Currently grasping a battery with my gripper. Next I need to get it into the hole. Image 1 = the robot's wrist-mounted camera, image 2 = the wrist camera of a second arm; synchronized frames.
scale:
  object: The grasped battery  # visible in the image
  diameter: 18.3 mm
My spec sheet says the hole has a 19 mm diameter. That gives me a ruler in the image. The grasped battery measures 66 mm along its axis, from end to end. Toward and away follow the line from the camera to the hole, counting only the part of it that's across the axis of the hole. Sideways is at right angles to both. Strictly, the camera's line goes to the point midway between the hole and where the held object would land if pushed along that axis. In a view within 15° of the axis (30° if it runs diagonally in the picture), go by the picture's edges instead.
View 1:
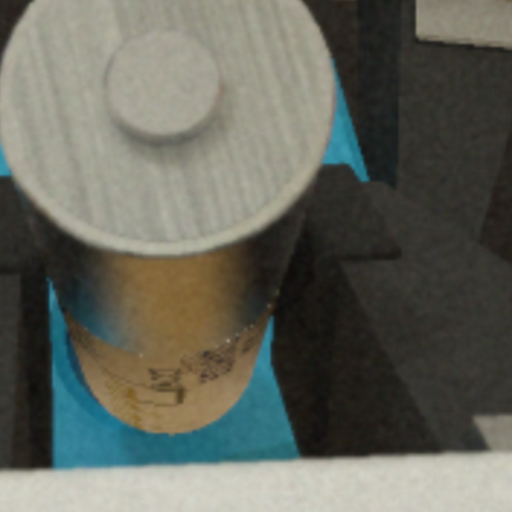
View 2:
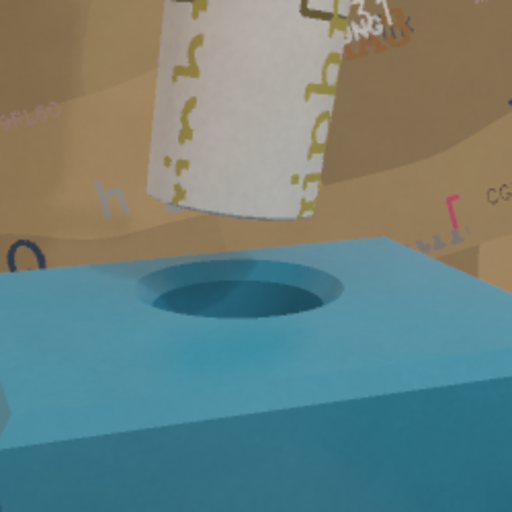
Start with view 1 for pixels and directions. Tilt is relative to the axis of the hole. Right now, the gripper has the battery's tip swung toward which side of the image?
Right
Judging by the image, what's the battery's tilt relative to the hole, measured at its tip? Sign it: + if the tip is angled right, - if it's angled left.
6°
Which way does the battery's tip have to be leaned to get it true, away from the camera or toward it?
Toward
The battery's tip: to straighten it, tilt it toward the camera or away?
Toward, by 5°.
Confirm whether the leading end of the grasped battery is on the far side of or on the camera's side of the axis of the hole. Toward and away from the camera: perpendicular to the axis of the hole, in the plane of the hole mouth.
Camera's side
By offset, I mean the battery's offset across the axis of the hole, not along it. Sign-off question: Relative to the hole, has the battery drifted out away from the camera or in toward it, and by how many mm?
In toward the camera, 3 mm
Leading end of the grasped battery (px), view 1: (167, 346)
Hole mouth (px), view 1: (152, 333)
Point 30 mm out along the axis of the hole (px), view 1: (195, 249)
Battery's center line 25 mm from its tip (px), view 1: (166, 284)
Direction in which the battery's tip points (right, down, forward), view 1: [0.07, 0.22, 0.97]
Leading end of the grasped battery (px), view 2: (229, 204)
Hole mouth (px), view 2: (237, 285)
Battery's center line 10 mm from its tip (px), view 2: (243, 104)
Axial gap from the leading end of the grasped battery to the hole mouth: 8 mm
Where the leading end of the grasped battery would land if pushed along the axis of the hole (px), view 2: (229, 277)
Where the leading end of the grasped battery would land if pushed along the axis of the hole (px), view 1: (157, 363)
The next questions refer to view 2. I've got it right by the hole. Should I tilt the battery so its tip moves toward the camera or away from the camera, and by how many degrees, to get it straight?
Tip away from the camera, 3°
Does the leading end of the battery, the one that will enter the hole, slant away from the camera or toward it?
toward
